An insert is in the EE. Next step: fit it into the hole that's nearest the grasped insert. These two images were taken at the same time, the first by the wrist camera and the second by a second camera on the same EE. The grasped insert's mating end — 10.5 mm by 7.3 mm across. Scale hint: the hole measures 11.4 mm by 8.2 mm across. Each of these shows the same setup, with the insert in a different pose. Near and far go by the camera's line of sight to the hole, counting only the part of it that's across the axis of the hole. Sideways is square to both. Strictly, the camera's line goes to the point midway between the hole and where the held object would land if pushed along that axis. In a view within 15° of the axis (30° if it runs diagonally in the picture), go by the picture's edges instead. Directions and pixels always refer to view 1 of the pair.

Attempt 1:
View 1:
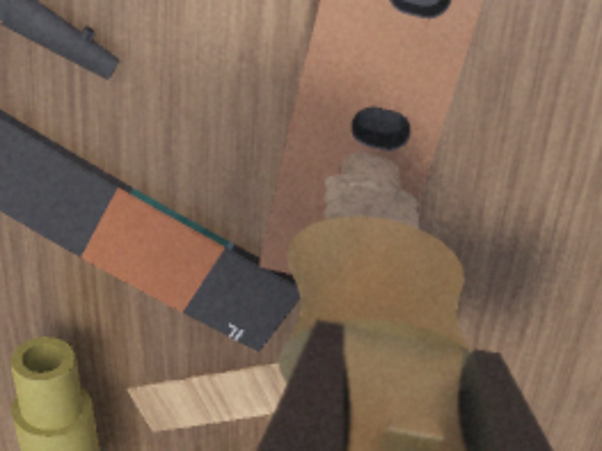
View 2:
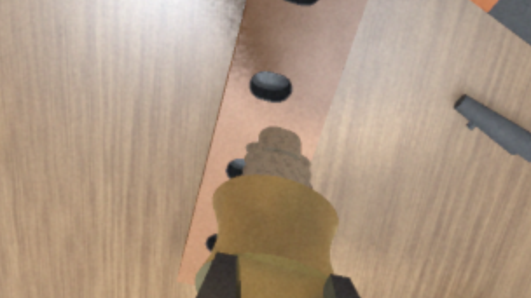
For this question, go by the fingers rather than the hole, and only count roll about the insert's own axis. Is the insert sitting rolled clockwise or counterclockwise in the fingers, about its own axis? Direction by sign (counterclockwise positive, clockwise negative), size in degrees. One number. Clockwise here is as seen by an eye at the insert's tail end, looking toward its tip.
-3.8
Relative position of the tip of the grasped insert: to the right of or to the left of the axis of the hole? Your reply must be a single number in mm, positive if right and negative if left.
-2.1
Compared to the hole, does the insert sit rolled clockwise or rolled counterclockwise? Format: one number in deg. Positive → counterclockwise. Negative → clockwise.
-3.8
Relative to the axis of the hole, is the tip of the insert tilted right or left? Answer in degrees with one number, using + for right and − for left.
-2.4
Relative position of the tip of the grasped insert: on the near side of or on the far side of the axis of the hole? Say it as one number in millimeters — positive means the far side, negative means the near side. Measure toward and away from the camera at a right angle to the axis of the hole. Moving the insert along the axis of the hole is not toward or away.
-3.0
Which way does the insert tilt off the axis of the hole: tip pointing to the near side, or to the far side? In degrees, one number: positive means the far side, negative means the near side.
-0.2
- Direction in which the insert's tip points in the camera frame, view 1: [-0.08, -0.44, 0.89]

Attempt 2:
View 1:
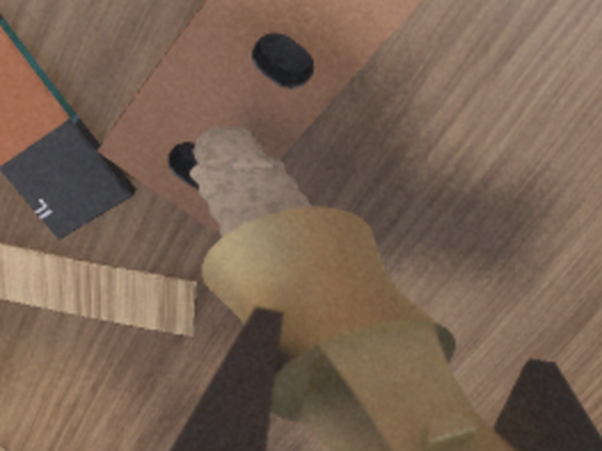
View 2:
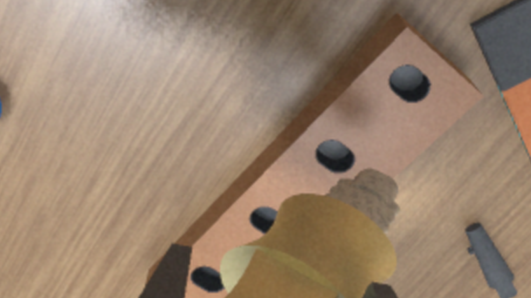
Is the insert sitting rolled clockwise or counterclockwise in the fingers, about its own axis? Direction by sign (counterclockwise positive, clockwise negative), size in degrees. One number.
-0.3
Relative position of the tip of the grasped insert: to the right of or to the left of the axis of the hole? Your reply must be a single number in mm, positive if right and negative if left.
-5.1
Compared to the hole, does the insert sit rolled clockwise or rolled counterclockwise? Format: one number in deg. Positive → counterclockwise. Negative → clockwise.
25.3
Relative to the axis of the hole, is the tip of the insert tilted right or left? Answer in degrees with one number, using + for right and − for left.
-28.8
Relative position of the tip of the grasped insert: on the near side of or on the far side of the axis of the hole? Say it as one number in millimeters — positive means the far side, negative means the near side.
7.8
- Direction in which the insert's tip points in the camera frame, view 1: [-0.49, -0.52, 0.70]

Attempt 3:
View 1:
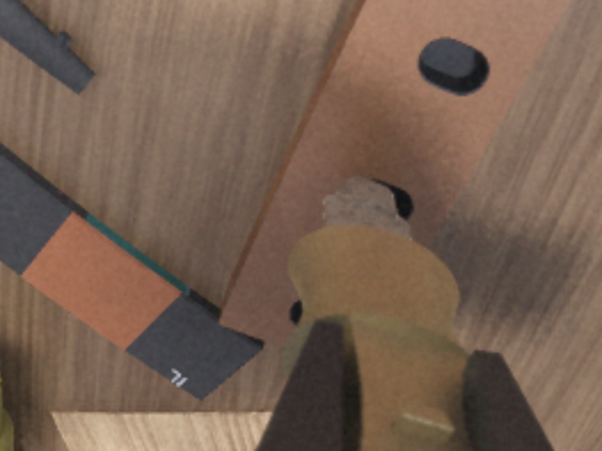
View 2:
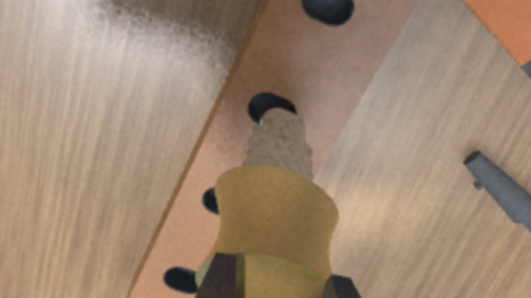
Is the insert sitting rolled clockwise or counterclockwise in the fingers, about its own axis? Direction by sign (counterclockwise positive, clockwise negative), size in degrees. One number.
-11.0
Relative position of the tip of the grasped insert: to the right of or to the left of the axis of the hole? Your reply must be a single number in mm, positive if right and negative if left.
-2.7
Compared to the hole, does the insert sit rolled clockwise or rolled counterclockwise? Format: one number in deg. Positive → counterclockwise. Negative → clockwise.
-1.1
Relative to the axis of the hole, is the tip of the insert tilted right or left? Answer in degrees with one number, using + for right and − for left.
-3.6
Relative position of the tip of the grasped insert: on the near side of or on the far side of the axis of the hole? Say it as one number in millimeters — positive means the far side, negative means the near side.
-2.2
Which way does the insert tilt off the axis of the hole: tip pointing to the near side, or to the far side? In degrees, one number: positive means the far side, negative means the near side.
6.3
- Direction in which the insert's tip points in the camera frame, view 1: [-0.10, -0.36, 0.93]
